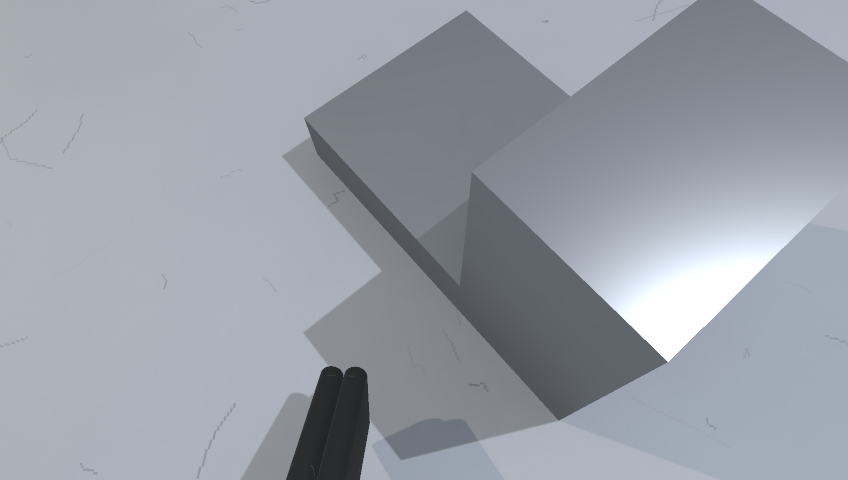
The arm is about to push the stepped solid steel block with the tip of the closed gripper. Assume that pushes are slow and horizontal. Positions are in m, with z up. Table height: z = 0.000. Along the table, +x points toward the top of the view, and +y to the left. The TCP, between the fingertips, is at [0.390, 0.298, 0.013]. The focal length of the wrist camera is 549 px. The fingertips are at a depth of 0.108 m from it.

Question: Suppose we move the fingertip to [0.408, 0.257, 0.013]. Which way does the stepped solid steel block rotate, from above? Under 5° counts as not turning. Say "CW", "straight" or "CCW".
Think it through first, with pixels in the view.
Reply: The push goes from [346, 398] to [548, 308].
In the view, it goes mostly right.
The center of mass is at [565, 203]. Projected to the push's height, it's at [555, 226].
The push's line passes below the center of mass.
Pushing right, below the center of mass, turns it counterclockwise.
Answer: CCW
